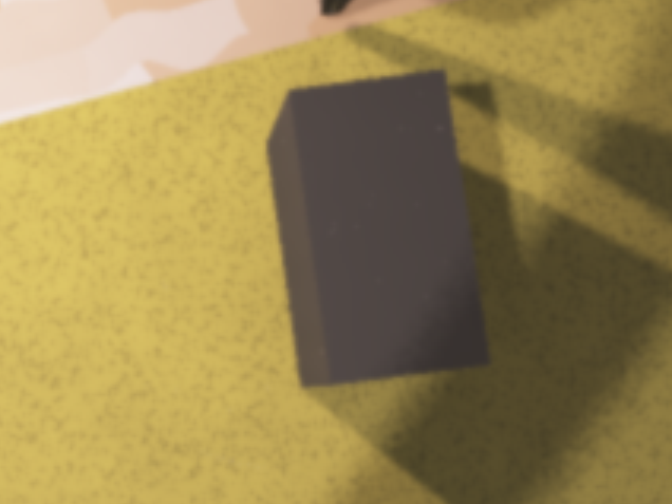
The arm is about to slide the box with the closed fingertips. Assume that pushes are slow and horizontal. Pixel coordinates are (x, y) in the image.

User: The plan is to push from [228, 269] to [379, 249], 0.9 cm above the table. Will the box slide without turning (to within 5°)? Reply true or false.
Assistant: true
